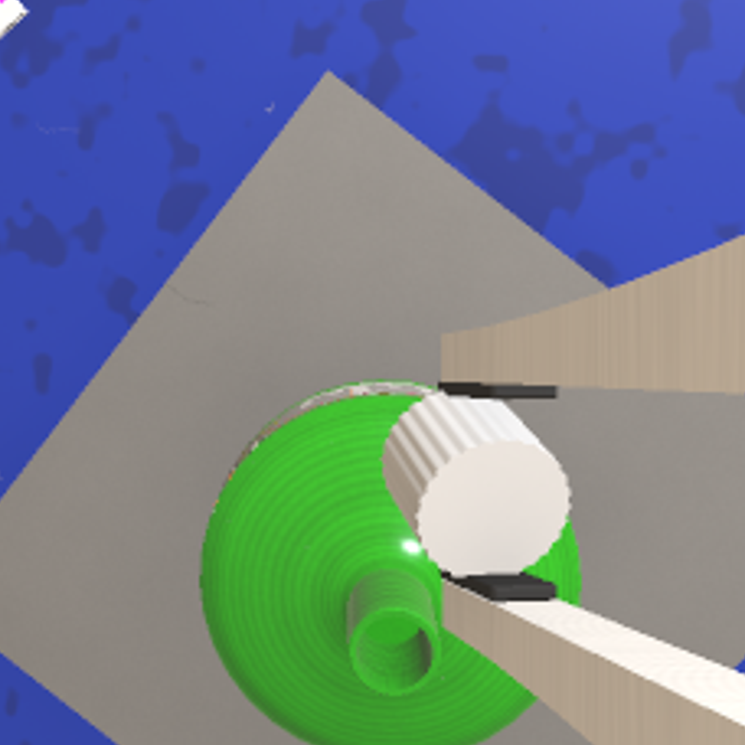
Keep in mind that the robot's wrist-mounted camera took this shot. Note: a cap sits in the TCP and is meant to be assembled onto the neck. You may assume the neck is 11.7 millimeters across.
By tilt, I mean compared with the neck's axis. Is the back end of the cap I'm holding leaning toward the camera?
No.
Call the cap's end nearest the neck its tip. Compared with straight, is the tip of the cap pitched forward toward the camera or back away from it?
The tip is pitched forward toward the camera.
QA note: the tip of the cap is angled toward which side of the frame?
Left
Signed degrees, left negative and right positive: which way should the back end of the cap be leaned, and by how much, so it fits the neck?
-11°
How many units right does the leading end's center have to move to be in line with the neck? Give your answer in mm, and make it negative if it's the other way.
-11.8
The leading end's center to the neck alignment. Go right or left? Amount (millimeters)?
11.8 mm left
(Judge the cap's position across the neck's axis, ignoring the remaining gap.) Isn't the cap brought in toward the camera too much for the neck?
Yes
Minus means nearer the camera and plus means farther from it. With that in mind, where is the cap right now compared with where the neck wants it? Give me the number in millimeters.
-25.0 mm
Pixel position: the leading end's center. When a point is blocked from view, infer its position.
(452, 454)
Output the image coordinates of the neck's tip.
(394, 653)
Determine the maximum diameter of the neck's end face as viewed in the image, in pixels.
93
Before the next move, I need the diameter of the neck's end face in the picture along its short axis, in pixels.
88
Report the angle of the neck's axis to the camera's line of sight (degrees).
20
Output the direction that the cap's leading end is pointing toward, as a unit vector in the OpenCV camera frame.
[-0.14, -0.36, 0.92]
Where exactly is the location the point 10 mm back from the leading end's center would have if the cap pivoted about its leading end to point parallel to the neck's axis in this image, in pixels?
(459, 472)
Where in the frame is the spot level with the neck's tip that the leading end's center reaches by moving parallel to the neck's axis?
(448, 446)
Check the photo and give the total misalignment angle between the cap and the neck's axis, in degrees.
20
